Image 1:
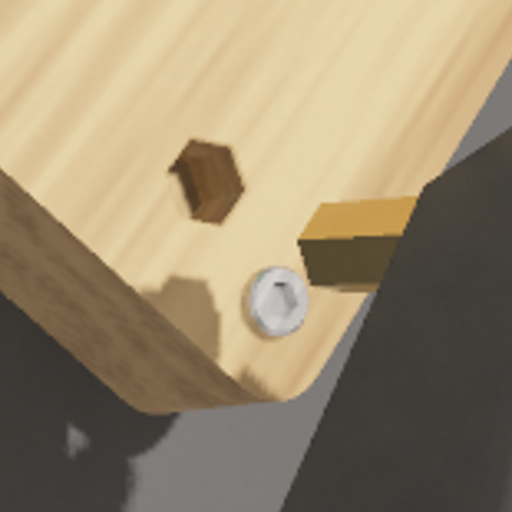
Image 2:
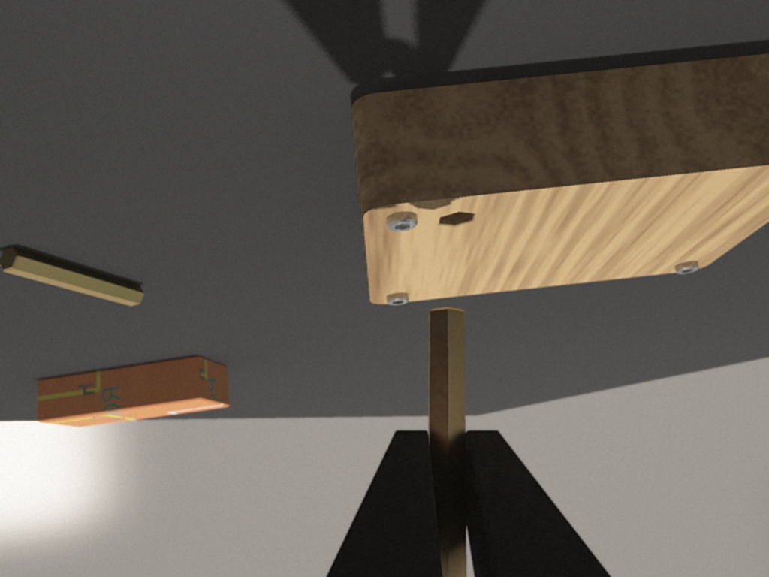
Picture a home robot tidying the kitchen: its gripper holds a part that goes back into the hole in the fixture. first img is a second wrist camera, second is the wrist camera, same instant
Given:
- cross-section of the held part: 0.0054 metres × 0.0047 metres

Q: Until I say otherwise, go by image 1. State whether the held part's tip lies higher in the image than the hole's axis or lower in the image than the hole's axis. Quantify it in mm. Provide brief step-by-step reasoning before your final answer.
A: Tip at x=330, y=248, hole at x=207, y=181
Gap along the axis ≈ 14.8 mm
Pushed straight in, it lands at x=212, y=274
Its miss has a component of 91.4 px toward the bottom of the picture
Scale that way ≈ 15.8 px/mm
Offset = 91.4 / 15.8 = 5.8 mm
So: Lower, 5.8 mm
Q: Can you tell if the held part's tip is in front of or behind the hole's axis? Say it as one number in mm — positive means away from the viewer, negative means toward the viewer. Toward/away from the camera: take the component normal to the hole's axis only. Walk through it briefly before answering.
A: Image 1: tip at x=330, y=248, hole at x=207, y=181
Image 2: tip at x=446, y=311, hole at x=456, y=219
Let g be the gap along the axis, d the offset away from image 1's camera, and s the offset downward in image 1
s ≈ 5.8 mm
In image 1 it looks 5.9 mm out along the axis: 0.48 g + 0.88 d - 0.04 s = 5.9
In image 2 it looks 12.2 mm out along the axis: 0.94 g + 0.24 d - 0.25 s = 12.2
Solving: g = 14.8 mm, d = -1.1 mm
So: -1.1
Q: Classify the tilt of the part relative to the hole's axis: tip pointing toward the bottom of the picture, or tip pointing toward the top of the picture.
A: Up
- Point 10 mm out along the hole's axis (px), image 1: x=282, y=158
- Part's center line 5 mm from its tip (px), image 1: x=383, y=245
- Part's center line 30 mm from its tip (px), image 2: x=446, y=541
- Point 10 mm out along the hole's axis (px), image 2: x=466, y=283
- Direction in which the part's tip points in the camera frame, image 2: [0.02, -0.96, 0.27]
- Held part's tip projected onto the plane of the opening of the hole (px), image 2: x=432, y=211
